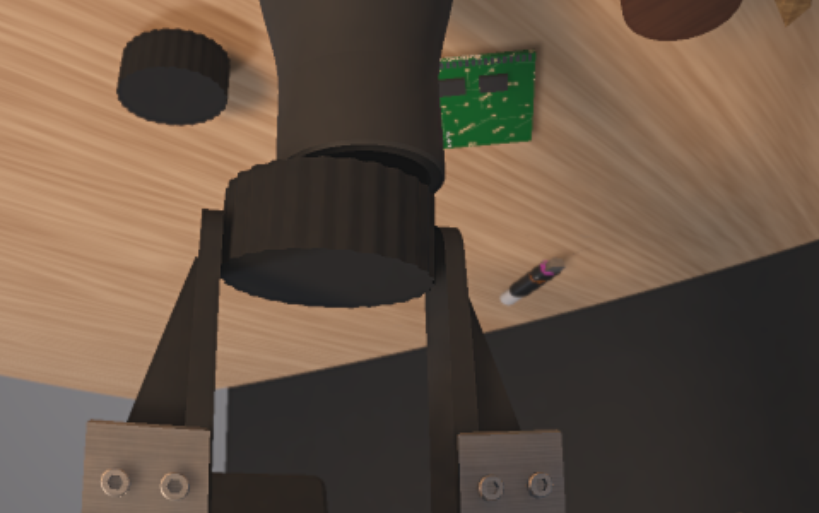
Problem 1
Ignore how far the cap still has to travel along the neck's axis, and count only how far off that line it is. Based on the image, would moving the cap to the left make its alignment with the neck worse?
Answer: Yes

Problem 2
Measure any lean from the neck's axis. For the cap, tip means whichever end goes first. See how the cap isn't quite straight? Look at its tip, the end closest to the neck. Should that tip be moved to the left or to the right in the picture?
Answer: Left

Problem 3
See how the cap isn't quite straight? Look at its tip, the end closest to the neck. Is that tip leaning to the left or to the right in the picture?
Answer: Right

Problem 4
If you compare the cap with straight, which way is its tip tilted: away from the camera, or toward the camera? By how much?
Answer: Toward the camera, 2 degrees

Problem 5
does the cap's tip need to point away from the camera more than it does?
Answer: yes
